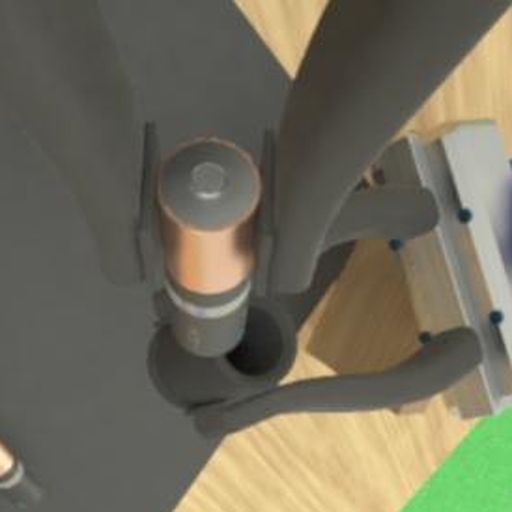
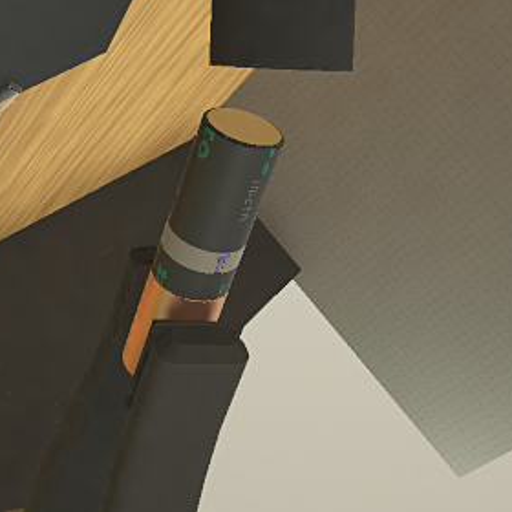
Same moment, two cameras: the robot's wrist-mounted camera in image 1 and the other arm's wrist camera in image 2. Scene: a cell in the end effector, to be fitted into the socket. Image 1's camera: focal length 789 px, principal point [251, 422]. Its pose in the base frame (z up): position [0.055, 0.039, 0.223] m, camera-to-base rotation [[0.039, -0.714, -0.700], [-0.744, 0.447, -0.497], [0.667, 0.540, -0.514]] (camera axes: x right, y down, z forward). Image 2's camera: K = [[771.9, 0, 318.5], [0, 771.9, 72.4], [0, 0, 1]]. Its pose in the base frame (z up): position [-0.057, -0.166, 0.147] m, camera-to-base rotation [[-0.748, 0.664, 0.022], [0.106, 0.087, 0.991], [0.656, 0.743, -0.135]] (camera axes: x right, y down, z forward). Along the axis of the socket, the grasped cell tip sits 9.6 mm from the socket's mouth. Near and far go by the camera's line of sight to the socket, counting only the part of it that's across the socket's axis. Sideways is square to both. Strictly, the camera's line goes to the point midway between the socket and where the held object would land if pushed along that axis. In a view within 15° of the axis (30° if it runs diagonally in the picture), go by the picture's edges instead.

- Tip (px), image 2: [244, 126]
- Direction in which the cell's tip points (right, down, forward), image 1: [-0.05, 0.25, 0.97]

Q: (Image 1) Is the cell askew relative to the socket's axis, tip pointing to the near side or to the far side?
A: Far side

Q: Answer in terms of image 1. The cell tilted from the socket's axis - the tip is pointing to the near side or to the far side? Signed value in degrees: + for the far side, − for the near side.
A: 18

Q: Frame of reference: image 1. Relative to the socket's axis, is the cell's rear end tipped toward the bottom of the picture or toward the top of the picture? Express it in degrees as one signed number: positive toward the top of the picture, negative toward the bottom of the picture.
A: 18

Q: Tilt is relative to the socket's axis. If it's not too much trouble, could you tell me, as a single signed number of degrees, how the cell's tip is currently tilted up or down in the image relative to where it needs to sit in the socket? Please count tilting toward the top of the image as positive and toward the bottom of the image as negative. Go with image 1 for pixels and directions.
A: -18°
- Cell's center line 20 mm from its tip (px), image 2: [208, 226]

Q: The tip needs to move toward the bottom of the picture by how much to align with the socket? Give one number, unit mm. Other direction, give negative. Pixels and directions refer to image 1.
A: 6.9
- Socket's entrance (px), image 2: [281, 67]
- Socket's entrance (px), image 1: [255, 339]
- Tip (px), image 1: [208, 322]
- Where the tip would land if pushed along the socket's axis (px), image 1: [189, 331]
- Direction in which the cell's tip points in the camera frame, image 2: [0.34, -0.89, -0.29]
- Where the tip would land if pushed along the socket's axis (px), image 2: [247, 68]

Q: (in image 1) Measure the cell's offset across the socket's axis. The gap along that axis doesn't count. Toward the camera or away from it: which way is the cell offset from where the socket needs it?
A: Toward

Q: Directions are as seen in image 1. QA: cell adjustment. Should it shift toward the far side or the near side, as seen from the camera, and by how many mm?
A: Far side, 13.7 mm
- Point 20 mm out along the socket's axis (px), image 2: [275, 202]
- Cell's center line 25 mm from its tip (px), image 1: [208, 266]
